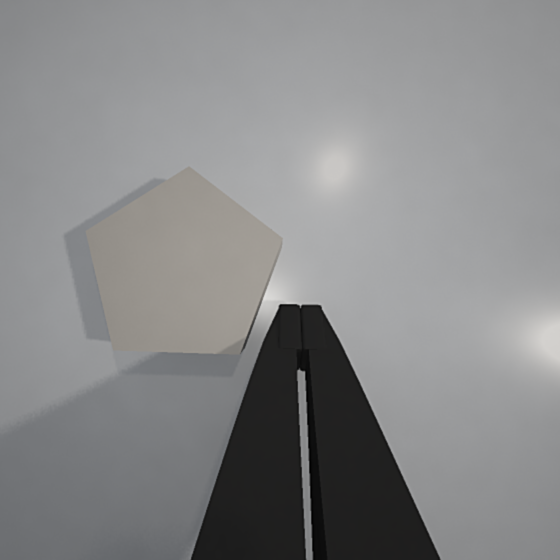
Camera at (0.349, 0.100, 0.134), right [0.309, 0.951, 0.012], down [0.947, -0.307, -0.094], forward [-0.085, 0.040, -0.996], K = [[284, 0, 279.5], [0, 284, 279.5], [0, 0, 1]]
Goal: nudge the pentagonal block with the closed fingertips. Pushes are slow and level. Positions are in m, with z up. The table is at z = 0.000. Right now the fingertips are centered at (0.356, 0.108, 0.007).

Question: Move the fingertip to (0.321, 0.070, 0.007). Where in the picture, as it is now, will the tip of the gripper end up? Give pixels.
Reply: (193, 267)

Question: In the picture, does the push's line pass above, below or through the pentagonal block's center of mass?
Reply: Through it

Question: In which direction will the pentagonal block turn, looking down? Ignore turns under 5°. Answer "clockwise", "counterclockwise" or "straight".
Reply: straight
